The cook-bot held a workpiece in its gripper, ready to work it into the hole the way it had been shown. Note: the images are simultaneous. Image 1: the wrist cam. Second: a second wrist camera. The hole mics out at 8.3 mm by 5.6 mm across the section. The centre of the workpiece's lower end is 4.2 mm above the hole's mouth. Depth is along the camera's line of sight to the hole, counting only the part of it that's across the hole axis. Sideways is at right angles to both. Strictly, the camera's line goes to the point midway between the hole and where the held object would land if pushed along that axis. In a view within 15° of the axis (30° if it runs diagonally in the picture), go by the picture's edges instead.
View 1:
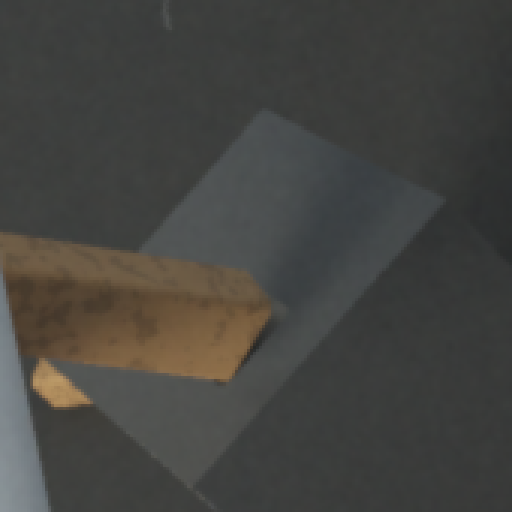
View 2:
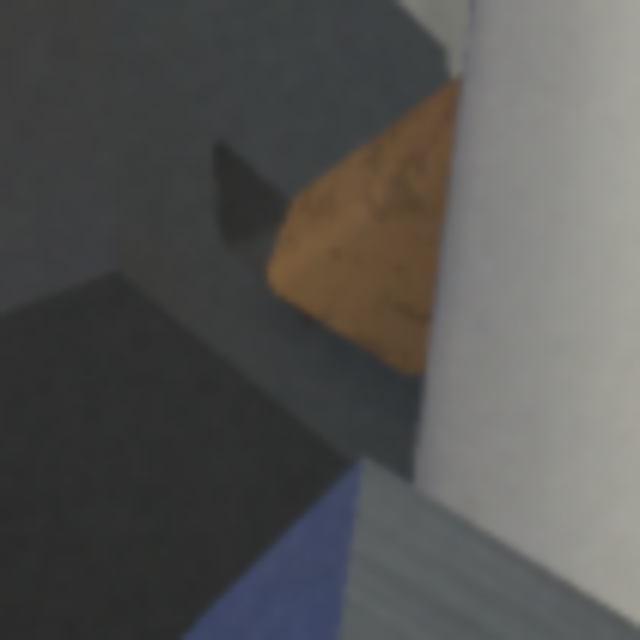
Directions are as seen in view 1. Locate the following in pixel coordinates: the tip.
[234, 325]
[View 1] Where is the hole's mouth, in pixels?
[241, 337]
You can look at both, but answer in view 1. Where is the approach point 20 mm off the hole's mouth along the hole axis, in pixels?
[84, 191]
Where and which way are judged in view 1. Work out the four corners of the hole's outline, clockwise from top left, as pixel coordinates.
[257, 288], [292, 310], [223, 387], [191, 363]
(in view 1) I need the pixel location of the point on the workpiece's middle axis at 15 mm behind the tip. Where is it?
[81, 304]
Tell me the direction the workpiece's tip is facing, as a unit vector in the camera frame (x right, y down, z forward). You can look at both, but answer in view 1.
[0.88, 0.14, 0.46]
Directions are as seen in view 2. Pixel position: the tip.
[361, 283]
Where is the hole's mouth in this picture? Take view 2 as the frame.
[267, 233]
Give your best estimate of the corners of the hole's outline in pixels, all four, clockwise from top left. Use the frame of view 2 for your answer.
[212, 132], [315, 223], [322, 332], [217, 243]
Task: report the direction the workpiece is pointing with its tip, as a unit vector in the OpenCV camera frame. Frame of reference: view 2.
[-0.60, 0.48, 0.64]
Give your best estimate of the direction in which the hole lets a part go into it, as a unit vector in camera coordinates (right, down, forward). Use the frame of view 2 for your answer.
[-0.89, 0.37, 0.25]
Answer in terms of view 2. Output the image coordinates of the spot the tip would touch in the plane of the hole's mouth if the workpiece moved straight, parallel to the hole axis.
[272, 317]
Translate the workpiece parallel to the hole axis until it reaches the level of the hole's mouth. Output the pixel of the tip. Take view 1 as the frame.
[266, 355]
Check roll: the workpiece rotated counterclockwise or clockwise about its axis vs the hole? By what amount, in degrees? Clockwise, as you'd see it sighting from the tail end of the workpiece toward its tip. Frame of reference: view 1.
Clockwise, 16°
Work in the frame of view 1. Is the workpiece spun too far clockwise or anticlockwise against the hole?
clockwise
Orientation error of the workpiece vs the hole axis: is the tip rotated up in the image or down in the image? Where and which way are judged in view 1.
Up
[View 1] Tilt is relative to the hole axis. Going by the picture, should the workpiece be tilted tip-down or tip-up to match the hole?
tip-down
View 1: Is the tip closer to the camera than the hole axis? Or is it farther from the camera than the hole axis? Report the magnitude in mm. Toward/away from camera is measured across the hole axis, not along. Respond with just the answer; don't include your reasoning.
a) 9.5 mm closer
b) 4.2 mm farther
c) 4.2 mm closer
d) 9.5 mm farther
c
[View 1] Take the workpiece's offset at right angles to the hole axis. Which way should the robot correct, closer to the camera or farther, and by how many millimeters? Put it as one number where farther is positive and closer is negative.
+4.2 mm
